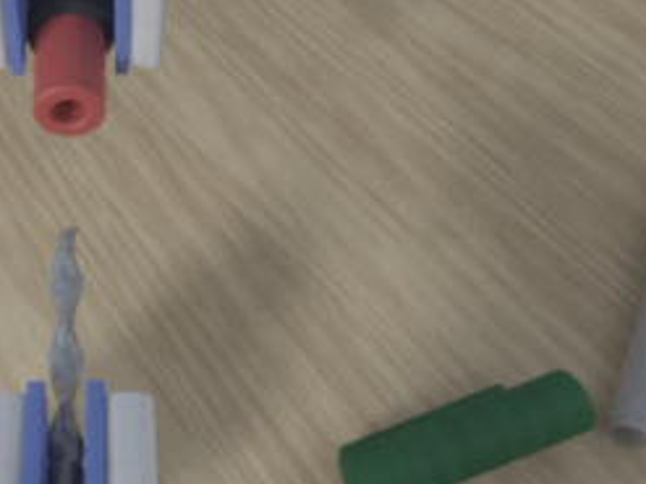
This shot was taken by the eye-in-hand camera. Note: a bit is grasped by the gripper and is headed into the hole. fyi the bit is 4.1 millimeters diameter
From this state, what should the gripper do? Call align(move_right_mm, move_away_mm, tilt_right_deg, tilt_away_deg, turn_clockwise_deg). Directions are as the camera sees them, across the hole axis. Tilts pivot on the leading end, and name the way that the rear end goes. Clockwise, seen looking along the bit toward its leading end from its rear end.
align(0.0, 5.2, -1, 0, 0)
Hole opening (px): [69, 114]
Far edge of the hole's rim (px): [68, 126]
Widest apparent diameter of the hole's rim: 36 px
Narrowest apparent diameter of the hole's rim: 24 px
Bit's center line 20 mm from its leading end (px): [66, 387]
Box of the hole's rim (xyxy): [51, 102, 86, 126]
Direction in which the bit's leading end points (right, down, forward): [0.00, -0.86, 0.52]
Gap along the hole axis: 24 mm
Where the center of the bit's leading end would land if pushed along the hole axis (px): [69, 87]
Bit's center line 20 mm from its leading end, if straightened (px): [64, 386]
